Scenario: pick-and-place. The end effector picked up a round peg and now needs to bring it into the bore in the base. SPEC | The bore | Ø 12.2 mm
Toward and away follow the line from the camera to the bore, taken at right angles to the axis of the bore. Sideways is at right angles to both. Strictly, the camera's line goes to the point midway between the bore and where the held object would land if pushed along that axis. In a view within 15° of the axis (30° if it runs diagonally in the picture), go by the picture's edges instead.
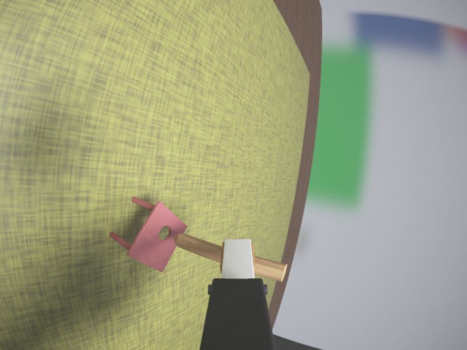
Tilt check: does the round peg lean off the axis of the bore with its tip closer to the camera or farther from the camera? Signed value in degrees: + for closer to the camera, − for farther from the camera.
4
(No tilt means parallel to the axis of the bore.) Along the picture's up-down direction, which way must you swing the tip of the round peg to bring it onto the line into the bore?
Upward
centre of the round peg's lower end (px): (174, 237)
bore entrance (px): (165, 233)
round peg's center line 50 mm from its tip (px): (232, 258)
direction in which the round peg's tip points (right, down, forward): [-0.90, -0.14, 0.42]
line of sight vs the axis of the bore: 48°
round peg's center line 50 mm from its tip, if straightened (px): (229, 260)
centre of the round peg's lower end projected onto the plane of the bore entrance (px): (165, 233)
